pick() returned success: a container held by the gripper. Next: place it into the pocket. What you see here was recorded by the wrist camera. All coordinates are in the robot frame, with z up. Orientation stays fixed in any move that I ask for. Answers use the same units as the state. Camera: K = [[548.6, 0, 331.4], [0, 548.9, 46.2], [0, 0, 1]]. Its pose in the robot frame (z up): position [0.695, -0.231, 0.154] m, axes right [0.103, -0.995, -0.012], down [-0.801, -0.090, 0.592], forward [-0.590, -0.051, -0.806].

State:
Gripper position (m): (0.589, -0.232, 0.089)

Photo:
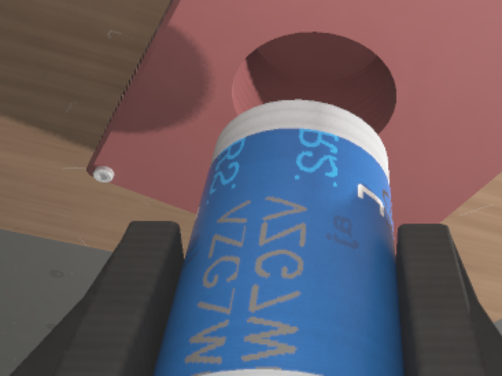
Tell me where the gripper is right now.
(0.589, -0.232, 0.089)
